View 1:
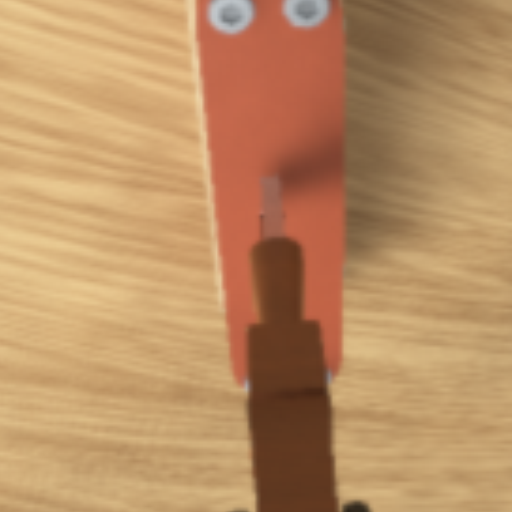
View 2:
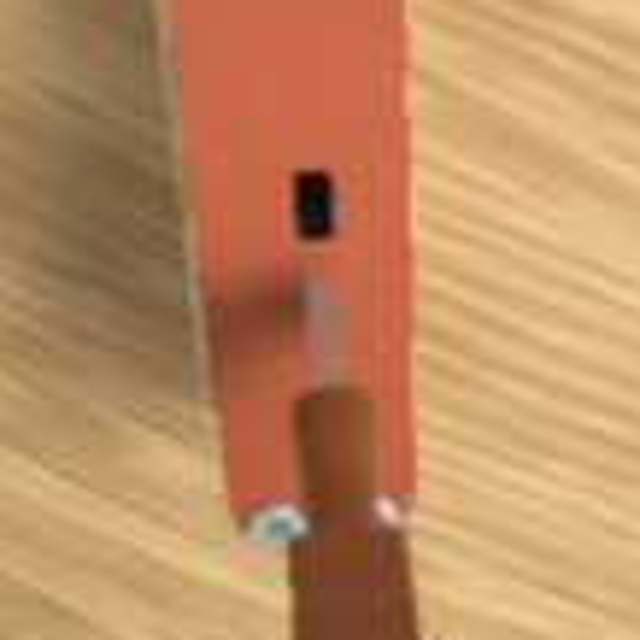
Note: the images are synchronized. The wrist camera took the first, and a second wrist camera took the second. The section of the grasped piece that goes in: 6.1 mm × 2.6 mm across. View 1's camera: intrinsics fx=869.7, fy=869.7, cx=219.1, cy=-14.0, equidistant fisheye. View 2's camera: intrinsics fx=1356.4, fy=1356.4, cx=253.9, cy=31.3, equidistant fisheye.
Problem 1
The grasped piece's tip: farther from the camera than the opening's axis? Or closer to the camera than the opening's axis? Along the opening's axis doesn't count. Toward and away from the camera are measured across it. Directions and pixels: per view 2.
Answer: Farther
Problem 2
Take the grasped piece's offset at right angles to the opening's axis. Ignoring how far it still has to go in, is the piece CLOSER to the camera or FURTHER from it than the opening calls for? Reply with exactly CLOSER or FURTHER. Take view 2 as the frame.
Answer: FURTHER
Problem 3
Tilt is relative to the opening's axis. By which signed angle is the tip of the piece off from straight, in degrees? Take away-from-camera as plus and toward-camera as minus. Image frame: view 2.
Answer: -2°
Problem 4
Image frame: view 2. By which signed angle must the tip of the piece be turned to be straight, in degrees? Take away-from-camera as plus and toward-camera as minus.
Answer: +2°
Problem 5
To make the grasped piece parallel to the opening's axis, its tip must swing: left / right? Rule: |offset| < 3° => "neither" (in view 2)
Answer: neither
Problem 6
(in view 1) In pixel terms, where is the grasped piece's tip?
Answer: (270, 193)
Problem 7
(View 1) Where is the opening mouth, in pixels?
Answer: (273, 230)
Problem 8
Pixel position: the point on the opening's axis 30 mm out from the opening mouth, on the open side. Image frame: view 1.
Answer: (287, 390)
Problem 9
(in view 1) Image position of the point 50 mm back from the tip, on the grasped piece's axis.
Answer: (295, 498)
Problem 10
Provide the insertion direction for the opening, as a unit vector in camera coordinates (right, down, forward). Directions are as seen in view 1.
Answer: [-0.01, -0.43, 0.90]
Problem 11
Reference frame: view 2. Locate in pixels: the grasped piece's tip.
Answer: (322, 305)
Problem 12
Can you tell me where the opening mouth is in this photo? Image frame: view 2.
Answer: (314, 206)
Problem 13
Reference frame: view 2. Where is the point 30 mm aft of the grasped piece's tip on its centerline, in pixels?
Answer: (347, 570)
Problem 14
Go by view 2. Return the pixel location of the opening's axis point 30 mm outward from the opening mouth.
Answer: (335, 447)
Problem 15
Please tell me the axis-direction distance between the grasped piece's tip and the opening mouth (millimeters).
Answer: 2 mm
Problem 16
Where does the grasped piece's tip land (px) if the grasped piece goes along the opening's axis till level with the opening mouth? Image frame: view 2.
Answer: (321, 291)
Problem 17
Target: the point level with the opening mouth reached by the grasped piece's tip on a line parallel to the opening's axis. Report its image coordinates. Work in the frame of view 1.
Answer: (269, 183)
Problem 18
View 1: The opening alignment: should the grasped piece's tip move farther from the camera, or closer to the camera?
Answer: Farther
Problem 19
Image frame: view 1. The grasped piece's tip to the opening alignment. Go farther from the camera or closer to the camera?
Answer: Farther
